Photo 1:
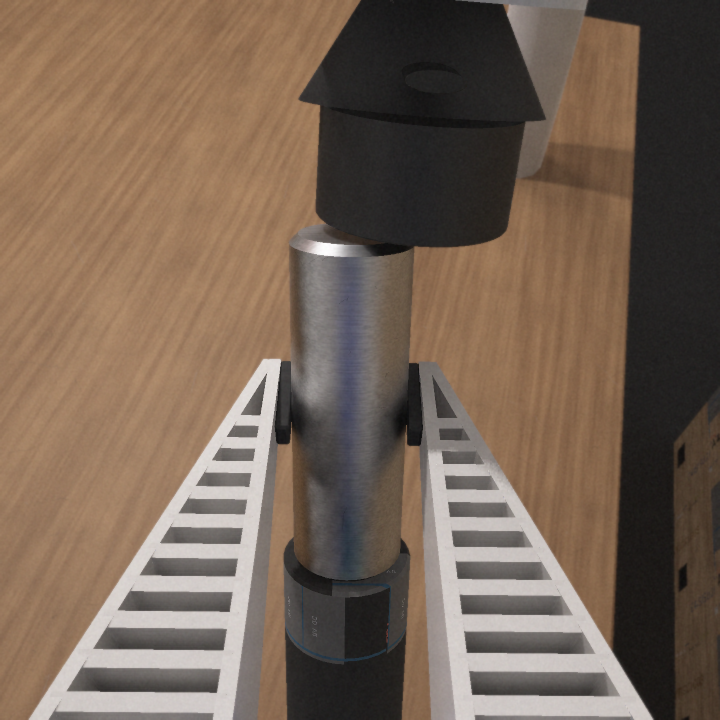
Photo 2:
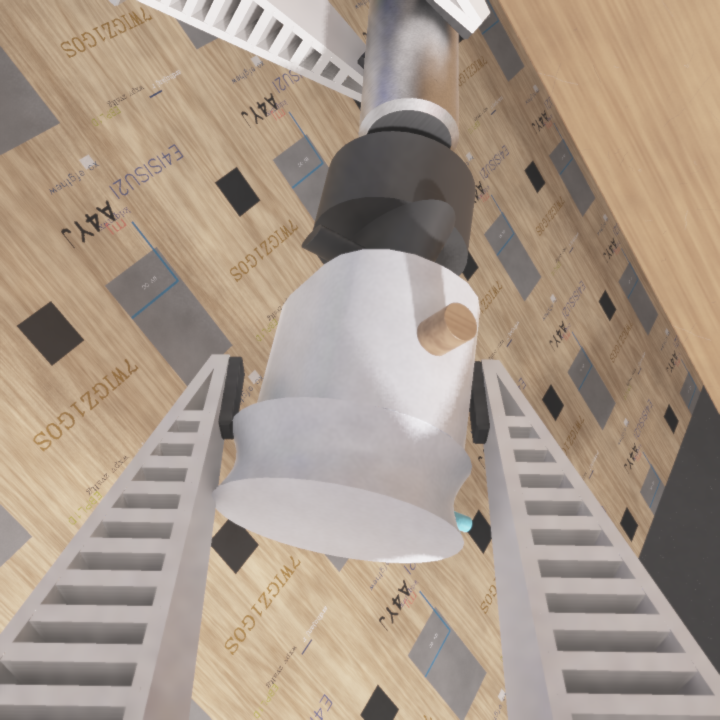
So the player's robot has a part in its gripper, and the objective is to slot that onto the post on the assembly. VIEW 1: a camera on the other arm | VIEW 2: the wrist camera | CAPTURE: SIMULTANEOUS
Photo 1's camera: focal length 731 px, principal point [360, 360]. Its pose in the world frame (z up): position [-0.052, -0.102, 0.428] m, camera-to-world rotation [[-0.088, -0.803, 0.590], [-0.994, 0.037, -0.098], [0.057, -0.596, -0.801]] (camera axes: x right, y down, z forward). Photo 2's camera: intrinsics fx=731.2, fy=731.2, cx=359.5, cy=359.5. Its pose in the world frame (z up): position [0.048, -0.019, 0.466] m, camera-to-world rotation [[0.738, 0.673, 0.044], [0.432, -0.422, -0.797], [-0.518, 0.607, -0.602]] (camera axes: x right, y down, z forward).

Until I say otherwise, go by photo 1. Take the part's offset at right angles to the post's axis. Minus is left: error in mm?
9.4 mm
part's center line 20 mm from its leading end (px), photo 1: [424, 87]
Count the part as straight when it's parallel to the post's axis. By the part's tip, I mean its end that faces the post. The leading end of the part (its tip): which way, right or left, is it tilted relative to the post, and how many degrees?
Left, 3°
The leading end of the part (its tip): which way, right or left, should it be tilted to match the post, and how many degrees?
Right, 3°
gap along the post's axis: 1.9 mm
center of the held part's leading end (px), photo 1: [411, 216]
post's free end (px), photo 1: [351, 233]
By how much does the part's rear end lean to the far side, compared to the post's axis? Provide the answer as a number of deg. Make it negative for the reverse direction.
-6
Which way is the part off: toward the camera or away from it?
Away from the camera, 5.2 mm.
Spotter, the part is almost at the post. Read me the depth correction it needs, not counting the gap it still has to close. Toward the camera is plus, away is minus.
+5.2 mm
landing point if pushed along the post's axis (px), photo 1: [410, 228]
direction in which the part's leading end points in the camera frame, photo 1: [-0.07, 0.89, 0.46]
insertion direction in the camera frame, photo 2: [0.06, -0.88, 0.47]
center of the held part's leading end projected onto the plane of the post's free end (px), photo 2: [401, 180]
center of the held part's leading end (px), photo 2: [400, 187]
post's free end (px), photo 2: [408, 143]
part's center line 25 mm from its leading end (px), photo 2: [382, 283]
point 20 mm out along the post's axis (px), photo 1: [353, 98]
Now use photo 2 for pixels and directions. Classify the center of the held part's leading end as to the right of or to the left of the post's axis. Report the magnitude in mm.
left, 1.1 mm
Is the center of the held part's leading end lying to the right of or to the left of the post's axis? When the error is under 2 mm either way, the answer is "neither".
neither
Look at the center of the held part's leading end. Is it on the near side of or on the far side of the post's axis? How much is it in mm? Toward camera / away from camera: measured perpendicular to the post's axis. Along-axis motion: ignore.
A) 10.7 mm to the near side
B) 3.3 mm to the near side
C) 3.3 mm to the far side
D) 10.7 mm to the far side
D
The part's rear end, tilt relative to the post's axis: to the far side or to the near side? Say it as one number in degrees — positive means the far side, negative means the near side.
-1
